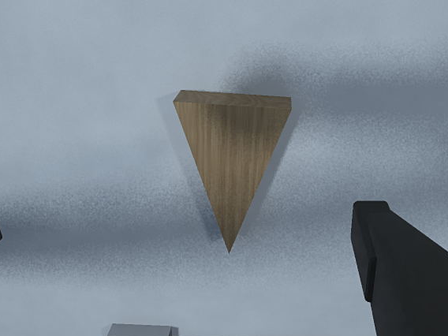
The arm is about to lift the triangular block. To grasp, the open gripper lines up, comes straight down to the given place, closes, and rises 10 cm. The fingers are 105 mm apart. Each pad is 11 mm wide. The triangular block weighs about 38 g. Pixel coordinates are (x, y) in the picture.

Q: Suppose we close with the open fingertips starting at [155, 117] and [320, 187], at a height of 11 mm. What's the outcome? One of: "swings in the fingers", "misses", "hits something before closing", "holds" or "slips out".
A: holds
